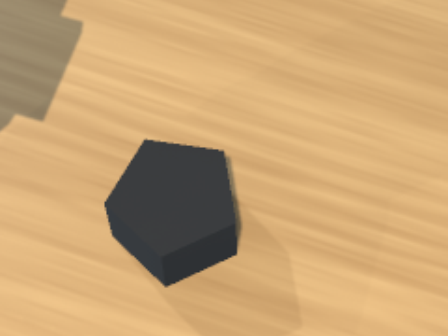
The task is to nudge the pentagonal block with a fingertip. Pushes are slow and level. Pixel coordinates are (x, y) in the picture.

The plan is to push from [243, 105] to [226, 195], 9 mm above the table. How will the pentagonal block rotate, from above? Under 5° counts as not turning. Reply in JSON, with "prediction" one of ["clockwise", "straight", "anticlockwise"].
{"prediction": "clockwise"}
